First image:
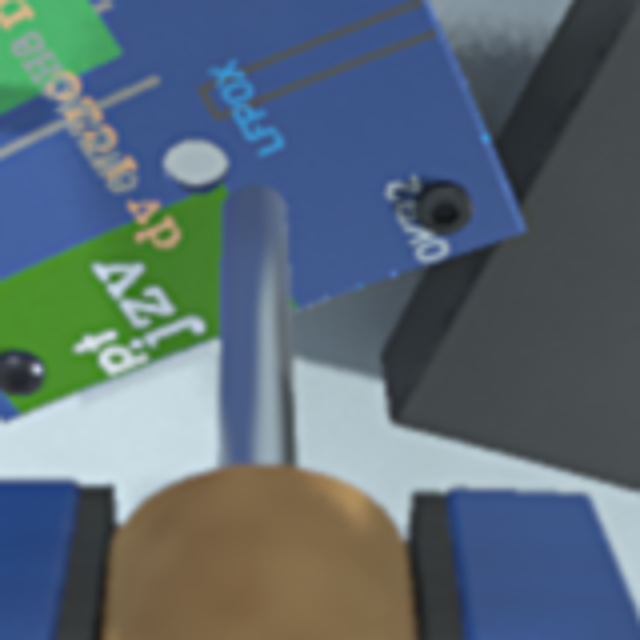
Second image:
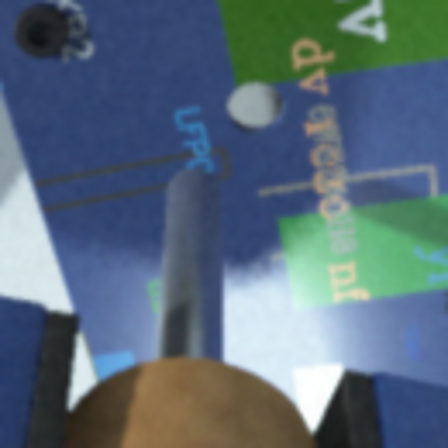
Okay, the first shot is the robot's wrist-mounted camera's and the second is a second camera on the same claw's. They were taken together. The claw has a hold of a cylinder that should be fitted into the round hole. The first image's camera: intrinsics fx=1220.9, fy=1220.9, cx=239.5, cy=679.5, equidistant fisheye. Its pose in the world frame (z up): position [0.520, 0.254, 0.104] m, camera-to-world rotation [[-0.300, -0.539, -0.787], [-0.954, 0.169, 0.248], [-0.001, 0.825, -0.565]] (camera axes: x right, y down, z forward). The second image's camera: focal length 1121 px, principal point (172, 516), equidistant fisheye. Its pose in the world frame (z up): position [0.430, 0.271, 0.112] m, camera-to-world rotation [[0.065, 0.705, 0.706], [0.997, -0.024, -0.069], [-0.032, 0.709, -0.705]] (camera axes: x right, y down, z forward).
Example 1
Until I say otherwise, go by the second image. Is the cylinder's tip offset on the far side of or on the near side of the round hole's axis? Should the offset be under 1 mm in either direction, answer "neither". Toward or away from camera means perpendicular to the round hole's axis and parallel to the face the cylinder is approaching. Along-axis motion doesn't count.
Far side

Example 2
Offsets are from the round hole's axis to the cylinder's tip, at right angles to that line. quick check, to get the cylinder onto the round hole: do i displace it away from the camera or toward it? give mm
toward the camera, 2.2 mm
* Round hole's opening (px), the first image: (195, 168)
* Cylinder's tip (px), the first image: (254, 211)
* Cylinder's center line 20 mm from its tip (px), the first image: (256, 402)
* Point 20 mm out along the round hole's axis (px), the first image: (187, 325)
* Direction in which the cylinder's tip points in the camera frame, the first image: [0.00, -0.82, 0.57]
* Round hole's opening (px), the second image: (255, 109)
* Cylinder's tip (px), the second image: (195, 192)
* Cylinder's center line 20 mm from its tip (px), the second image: (190, 335)
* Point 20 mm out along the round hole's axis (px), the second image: (264, 220)
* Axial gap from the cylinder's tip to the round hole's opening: 11.6 mm
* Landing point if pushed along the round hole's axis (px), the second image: (196, 131)
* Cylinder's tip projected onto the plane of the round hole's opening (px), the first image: (253, 130)

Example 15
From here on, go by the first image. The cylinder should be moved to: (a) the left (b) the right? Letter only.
a

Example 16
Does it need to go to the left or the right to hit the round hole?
left
